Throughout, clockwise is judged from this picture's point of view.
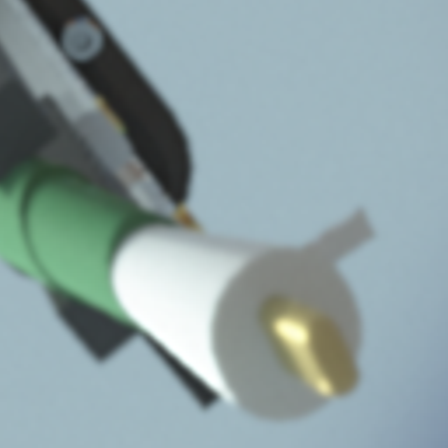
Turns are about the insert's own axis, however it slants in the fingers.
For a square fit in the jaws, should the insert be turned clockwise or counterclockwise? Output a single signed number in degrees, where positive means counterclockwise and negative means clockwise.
11
